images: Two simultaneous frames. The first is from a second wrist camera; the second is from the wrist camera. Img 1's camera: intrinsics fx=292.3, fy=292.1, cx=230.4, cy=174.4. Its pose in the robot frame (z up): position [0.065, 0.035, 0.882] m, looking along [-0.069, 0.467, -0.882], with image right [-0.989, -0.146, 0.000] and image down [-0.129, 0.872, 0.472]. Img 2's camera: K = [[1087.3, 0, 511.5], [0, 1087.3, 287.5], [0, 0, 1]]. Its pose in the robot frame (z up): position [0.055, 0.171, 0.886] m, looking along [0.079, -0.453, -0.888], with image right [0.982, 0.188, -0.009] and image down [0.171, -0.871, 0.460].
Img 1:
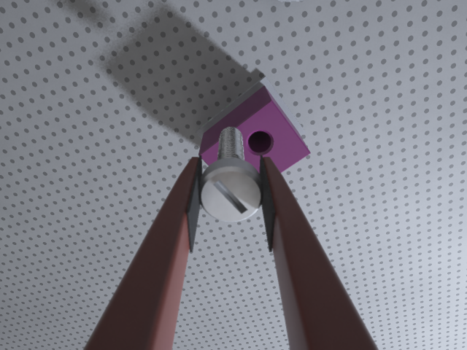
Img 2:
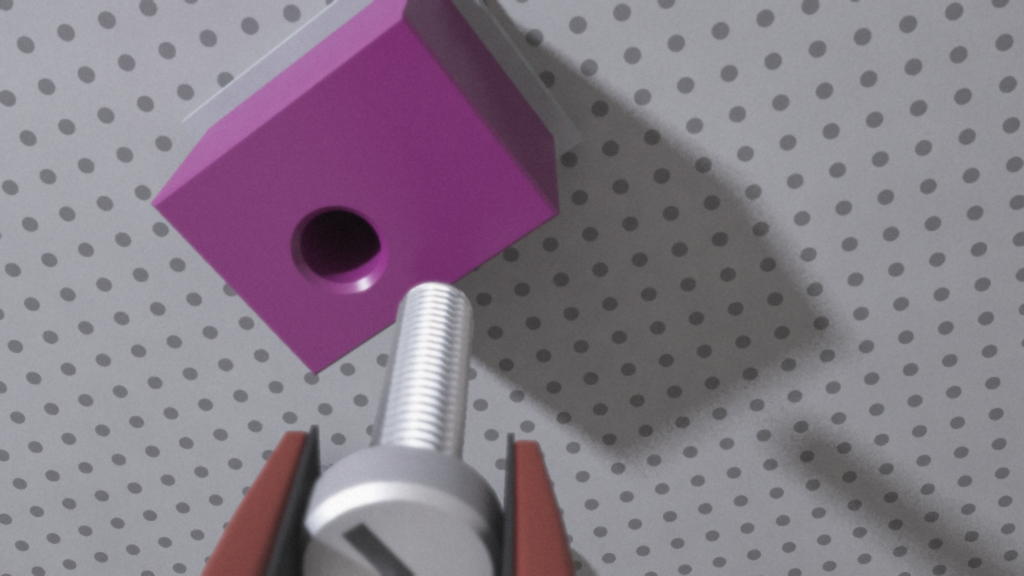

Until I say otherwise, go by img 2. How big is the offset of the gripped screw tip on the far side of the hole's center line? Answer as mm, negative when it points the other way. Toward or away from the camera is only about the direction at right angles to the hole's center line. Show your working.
Img 2: tip at (436, 314), hole at (339, 250)
Img 1: tip at (230, 137), hole at (259, 142)
Let g be the gap along the axis, d the offset away from img 2's camera, and s the offset to the right in img 2
s ≈ 17.0 mm
In img 2 it looks 4.4 mm out along the axis: 0.45 g + 0.89 d - 0.1 s = 4.4
In img 1 it looks -6.4 mm out along the axis: 0.38 g - 0.82 d - 0.42 s = -6.4
Solving: g = 8.0 mm, d = 2.8 mm
So: +2.8
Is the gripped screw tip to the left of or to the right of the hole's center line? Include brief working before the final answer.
Tip at (436, 314), hole at (339, 250)
Gap along the axis ≈ 7.9 mm
Pushed straight in, it lands at (439, 290)
Its miss has a component of 106.8 px right
Scale that way ≈ 6.28 px/mm
Offset = 106.8 / 6.28 = 17.0 mm
So: Right
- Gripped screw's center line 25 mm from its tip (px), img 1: (230, 157)
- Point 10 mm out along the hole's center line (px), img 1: (261, 150)
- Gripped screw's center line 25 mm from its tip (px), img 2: (423, 403)
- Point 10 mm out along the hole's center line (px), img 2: (329, 279)
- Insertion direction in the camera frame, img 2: [0.01, -0.46, 0.89]
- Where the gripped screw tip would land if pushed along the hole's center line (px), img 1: (230, 131)
